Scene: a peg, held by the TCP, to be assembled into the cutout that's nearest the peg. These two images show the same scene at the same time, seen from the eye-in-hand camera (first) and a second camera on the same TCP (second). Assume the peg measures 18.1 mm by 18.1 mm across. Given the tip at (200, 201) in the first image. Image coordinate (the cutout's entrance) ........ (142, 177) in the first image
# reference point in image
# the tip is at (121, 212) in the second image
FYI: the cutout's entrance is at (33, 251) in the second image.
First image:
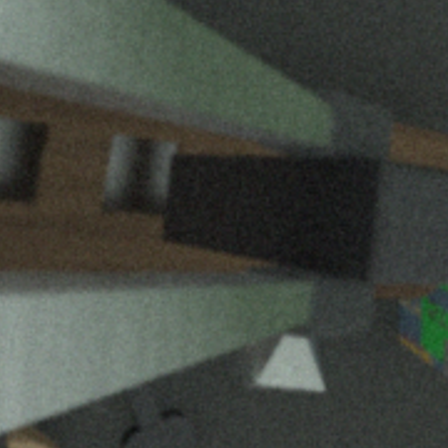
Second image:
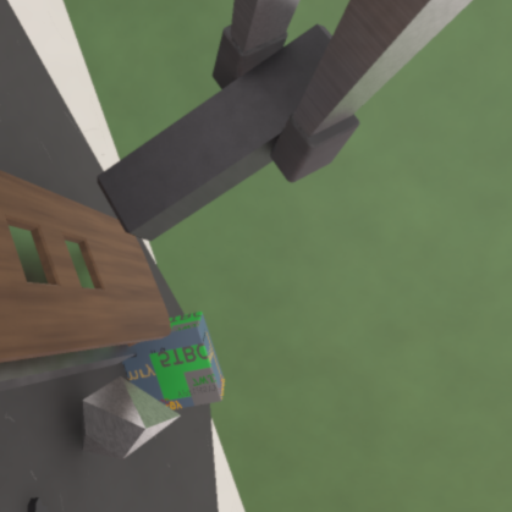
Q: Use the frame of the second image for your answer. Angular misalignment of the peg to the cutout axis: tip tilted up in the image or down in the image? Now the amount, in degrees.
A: Down, 7 deg
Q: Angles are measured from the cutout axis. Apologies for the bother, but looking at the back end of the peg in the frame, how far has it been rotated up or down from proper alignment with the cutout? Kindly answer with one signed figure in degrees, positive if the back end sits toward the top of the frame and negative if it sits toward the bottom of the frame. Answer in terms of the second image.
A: +7°
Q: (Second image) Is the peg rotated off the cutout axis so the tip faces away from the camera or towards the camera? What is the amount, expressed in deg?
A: Towards, 2 deg
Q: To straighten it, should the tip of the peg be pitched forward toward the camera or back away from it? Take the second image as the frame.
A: The tip should be pitched back away from the camera.
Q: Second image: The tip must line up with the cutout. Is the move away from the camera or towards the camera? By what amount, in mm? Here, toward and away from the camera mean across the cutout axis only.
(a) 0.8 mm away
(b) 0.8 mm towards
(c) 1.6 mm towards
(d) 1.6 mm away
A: c
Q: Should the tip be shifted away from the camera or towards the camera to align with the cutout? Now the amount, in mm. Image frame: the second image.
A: Towards, 1.6 mm
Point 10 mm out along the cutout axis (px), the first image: (159, 184)
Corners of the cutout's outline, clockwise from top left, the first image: (115, 134), (182, 144), (169, 218), (102, 212)
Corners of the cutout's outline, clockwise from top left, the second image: (6, 217), (39, 226), (59, 283), (27, 280)
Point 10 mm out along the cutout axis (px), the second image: (64, 236)
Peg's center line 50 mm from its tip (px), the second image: (278, 106)
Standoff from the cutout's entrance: 27.3 mm
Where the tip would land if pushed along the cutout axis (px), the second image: (37, 254)
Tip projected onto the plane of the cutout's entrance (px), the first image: (149, 180)
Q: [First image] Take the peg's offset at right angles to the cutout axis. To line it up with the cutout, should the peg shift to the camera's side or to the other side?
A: the camera's side
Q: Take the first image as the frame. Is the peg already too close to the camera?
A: No
